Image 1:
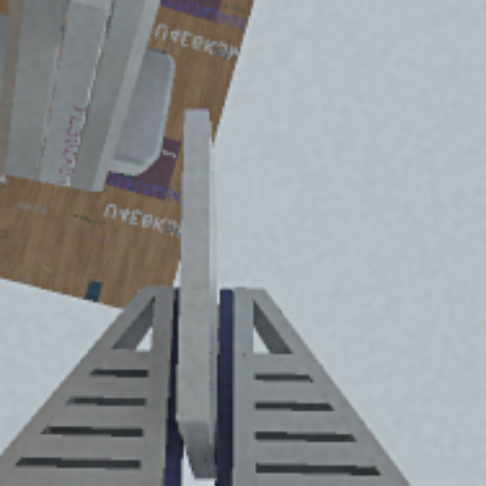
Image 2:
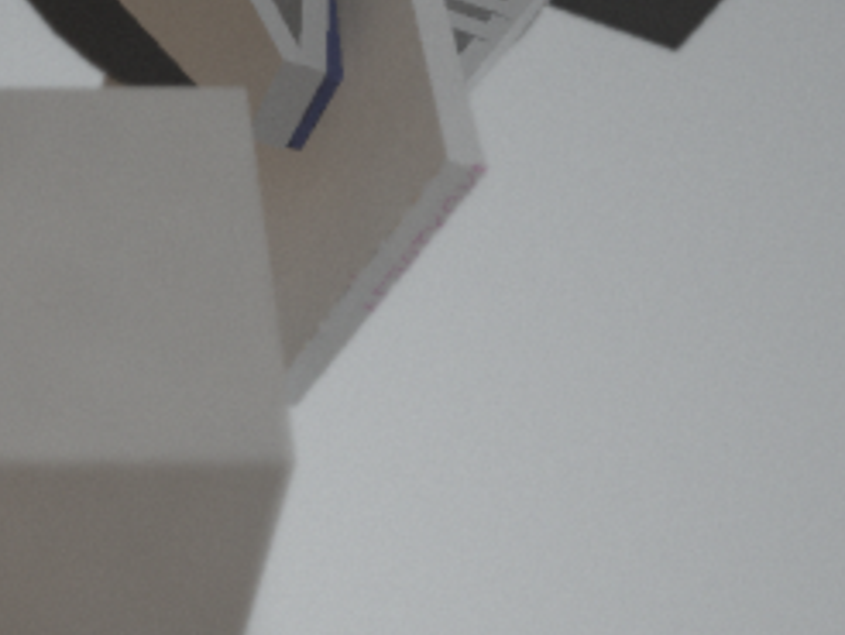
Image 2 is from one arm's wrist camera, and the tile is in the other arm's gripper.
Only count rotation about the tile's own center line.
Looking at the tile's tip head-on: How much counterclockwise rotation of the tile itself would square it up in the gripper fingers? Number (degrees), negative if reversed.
4
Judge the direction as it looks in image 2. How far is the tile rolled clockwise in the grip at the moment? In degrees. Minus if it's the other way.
4
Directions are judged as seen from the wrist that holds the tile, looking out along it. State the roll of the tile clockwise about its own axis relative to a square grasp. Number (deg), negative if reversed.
-4
